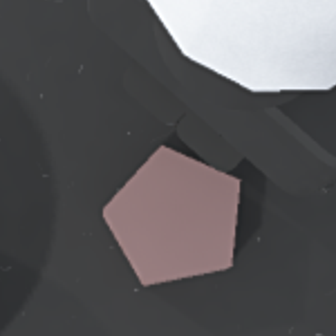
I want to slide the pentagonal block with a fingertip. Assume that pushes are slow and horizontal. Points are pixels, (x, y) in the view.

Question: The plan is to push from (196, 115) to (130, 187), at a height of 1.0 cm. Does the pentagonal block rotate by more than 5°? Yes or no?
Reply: Yes
